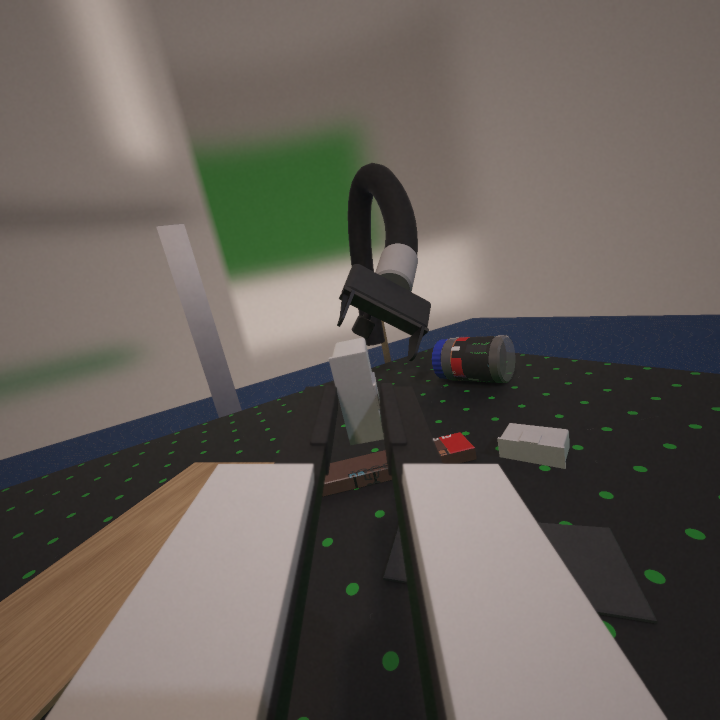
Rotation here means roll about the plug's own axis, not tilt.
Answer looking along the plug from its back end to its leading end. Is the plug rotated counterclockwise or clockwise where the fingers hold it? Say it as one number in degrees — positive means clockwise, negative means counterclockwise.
-12

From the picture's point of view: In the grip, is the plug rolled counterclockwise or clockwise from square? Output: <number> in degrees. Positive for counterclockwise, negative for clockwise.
12

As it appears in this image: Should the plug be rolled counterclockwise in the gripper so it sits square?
No
